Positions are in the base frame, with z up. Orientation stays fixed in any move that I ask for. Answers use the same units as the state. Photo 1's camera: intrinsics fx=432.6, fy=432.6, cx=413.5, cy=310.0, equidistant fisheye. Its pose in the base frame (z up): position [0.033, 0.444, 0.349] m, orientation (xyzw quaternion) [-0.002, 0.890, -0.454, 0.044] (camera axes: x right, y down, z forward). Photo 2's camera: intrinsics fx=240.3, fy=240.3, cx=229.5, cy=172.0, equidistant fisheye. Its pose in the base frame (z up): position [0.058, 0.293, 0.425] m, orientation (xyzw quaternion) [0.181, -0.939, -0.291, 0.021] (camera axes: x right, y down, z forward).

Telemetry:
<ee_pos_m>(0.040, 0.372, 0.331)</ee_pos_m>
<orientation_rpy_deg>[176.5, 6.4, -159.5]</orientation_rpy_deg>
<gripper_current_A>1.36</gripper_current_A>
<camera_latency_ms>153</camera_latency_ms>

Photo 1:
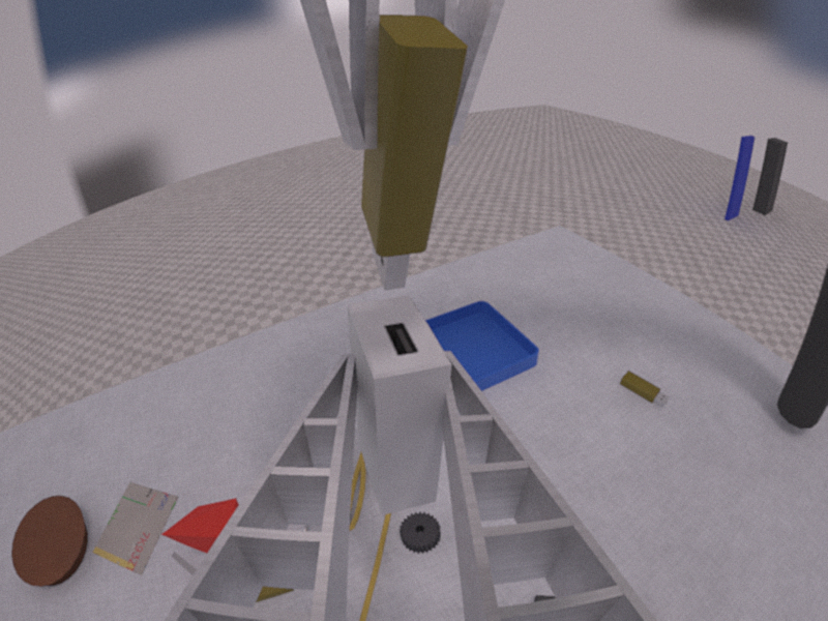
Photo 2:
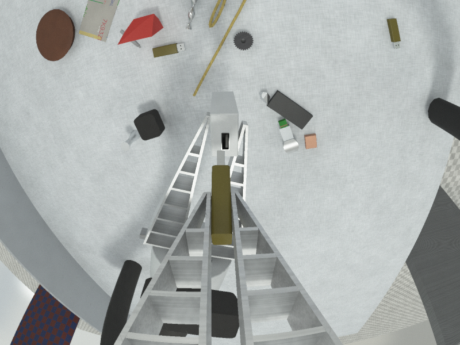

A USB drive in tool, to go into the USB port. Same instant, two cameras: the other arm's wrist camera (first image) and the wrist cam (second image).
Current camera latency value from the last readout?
153 ms

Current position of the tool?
(0.040, 0.372, 0.331)

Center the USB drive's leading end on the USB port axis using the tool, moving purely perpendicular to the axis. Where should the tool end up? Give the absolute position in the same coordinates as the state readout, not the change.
(0.037, 0.370, 0.331)
